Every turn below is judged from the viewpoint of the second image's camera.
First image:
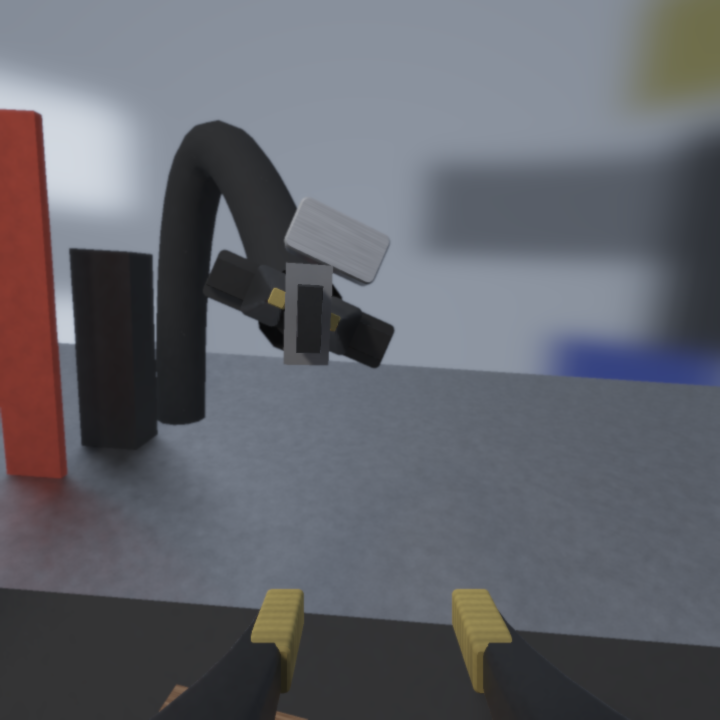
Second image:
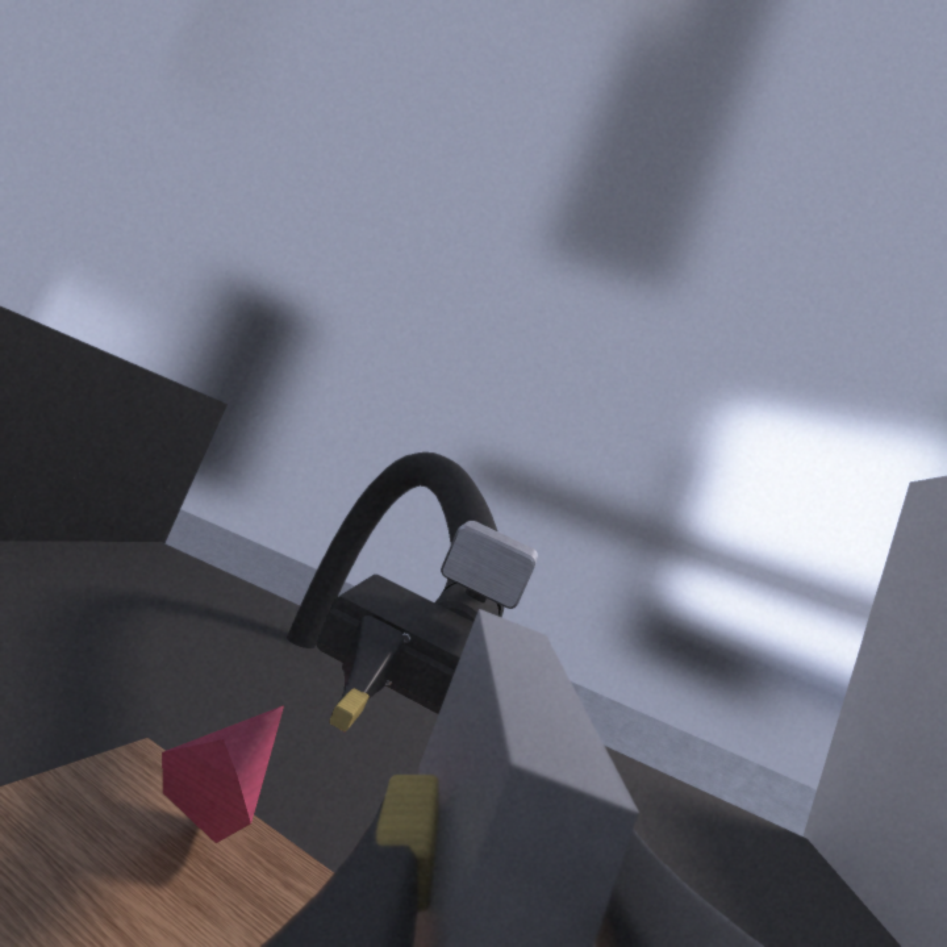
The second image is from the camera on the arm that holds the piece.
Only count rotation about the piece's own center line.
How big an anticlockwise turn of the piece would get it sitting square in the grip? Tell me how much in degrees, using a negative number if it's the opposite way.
+21
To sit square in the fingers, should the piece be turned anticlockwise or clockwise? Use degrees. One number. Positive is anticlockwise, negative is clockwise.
+21
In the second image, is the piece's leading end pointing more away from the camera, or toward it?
Away
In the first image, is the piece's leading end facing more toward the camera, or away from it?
Toward
